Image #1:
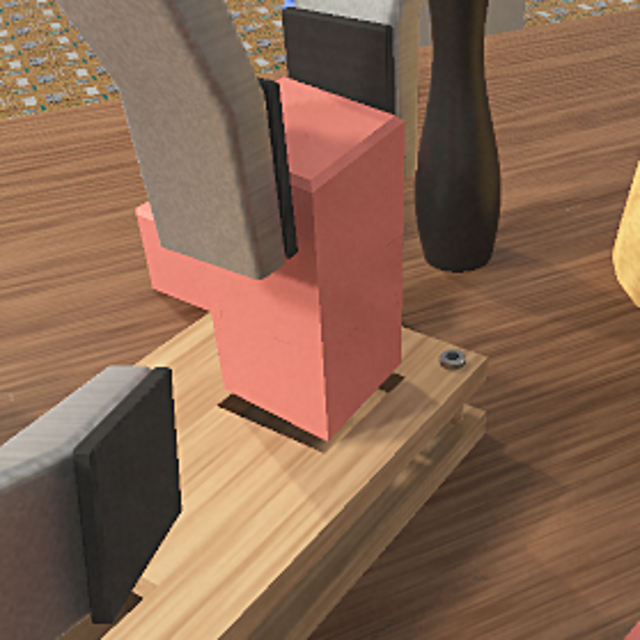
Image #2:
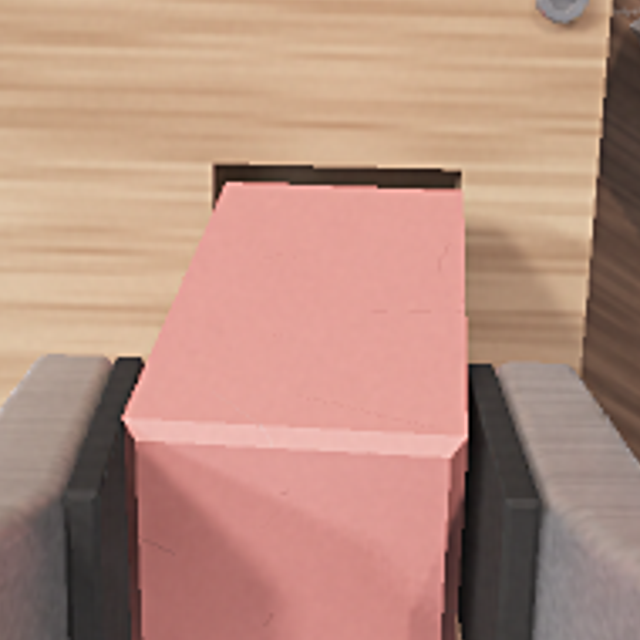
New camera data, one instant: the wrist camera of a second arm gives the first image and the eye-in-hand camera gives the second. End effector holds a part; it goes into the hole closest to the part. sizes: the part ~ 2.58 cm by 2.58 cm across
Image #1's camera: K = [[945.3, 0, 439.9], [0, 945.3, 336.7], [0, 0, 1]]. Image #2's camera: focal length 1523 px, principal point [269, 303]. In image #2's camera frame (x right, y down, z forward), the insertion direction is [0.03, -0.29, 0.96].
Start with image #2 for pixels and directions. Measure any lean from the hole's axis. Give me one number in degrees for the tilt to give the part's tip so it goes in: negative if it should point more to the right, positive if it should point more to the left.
+5°
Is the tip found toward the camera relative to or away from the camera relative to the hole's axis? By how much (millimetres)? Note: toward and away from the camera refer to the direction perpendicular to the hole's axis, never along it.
Away, 0.1 mm
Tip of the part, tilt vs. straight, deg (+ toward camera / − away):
6°
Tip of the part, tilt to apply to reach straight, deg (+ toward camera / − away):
-6°
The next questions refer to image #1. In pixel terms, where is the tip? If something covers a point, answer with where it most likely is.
[314, 379]
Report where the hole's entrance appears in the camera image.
[312, 391]
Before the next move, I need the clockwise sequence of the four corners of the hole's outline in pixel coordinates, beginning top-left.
[216, 405], [301, 337], [405, 377], [325, 454]
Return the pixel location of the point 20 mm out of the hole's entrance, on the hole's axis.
[303, 311]
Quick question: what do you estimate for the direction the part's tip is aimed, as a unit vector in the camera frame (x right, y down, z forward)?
[-0.04, 0.73, 0.68]
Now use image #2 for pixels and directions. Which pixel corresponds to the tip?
[342, 292]
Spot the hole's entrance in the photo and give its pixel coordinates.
[333, 286]
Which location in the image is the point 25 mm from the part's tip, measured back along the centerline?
[325, 388]
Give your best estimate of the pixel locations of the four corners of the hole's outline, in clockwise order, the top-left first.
[212, 163], [462, 169], [448, 404], [210, 397]
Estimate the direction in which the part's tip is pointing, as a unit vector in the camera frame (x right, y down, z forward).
[0.11, -0.38, 0.92]
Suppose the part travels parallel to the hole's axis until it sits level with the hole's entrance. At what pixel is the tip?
[341, 286]
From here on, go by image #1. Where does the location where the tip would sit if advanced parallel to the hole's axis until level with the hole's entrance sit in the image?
[315, 388]
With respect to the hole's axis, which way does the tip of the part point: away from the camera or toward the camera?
Away
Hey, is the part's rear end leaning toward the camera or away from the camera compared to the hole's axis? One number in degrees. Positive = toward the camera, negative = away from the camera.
8
